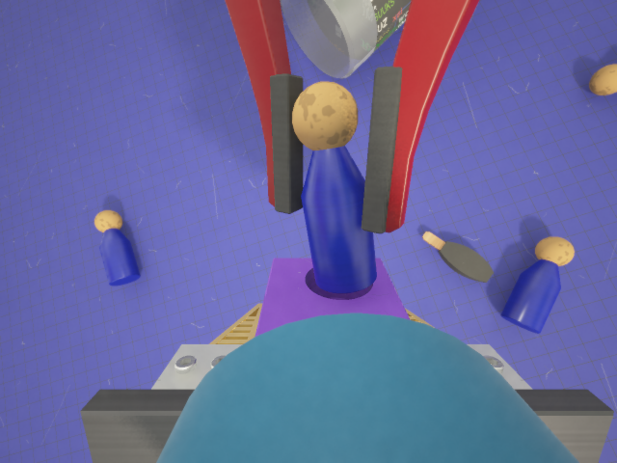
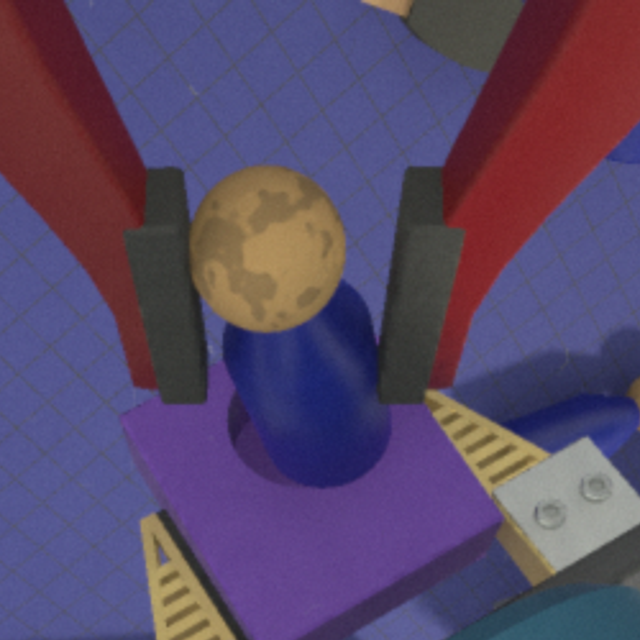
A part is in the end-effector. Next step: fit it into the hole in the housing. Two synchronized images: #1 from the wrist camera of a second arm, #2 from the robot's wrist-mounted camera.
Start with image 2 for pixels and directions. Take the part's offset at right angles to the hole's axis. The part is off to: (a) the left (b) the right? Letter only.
b

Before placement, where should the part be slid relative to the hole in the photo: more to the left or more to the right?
It should be slid more to the left.

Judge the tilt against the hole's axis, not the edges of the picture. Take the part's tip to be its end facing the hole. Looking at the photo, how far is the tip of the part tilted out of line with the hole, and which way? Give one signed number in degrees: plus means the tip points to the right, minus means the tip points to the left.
10.0°

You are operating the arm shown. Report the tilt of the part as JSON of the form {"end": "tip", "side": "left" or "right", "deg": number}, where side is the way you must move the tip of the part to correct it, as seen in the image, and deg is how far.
{"end": "tip", "side": "left", "deg": 10.0}

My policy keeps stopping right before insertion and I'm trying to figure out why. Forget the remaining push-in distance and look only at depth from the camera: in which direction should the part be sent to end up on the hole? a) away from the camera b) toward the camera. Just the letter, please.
a

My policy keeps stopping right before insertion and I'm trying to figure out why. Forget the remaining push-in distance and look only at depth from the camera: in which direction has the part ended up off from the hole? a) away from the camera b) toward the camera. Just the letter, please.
b

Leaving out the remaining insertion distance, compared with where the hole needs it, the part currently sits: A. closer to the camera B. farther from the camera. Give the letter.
A
